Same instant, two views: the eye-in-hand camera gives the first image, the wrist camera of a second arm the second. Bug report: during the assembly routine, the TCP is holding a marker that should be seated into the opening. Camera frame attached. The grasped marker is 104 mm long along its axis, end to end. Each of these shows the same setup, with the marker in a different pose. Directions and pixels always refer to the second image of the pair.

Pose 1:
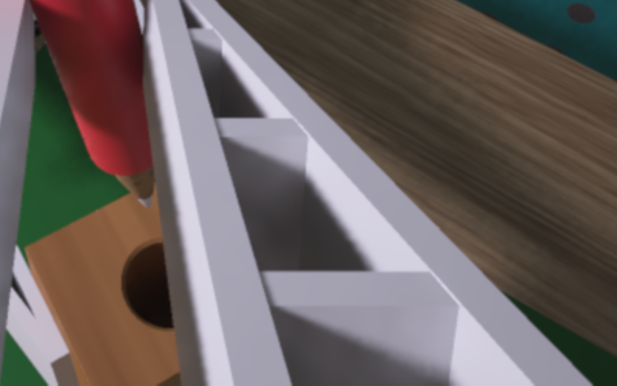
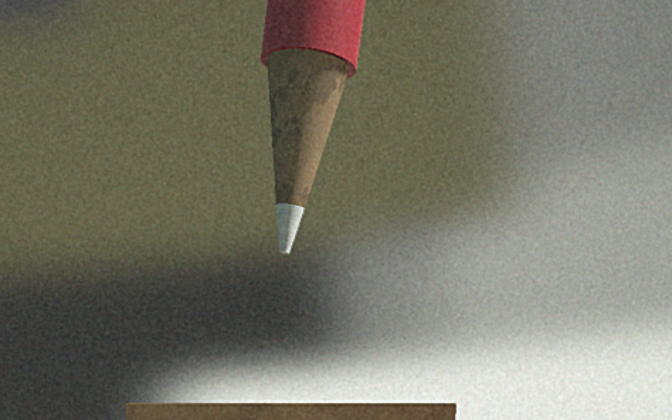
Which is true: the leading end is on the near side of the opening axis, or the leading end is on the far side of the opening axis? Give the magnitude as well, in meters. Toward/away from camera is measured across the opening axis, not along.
near side, 0.008 m

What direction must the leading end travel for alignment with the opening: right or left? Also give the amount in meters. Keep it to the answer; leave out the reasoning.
0.000 m

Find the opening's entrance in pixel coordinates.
(283,403)

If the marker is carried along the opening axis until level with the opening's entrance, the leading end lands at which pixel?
(284,402)

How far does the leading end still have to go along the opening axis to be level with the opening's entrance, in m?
0.020 m

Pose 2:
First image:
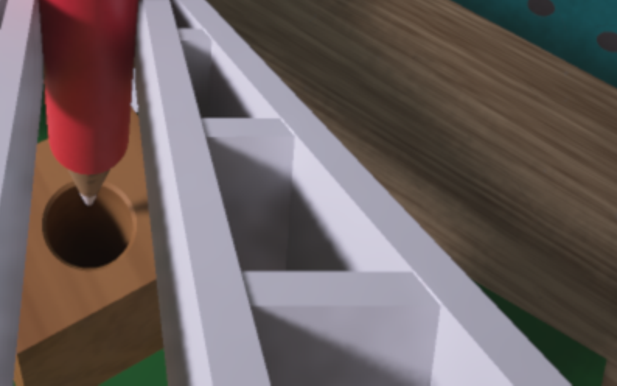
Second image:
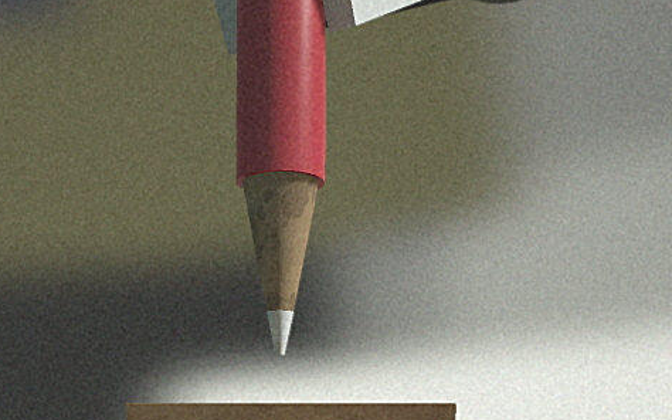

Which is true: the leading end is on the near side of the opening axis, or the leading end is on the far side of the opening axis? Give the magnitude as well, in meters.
near side, 0.001 m

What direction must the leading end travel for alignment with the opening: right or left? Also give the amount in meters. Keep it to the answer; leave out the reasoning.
0.000 m

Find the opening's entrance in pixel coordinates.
(283,403)

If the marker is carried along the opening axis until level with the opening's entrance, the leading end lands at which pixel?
(280,403)

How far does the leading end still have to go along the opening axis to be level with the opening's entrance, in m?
0.007 m
